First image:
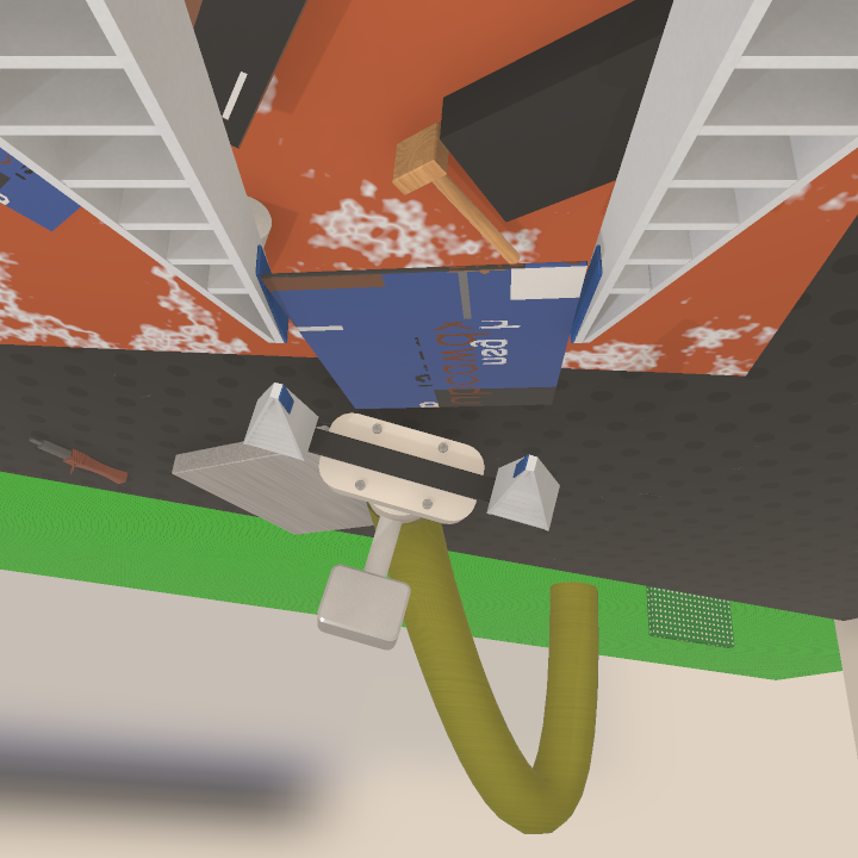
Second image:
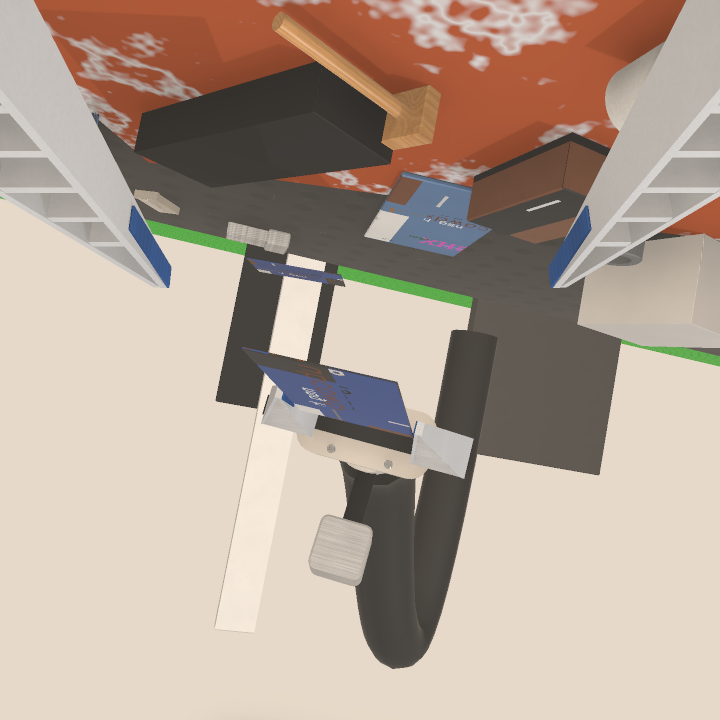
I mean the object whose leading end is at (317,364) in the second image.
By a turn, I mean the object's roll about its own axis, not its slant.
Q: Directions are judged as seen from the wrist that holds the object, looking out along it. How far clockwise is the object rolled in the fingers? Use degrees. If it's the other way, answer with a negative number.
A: 0.0
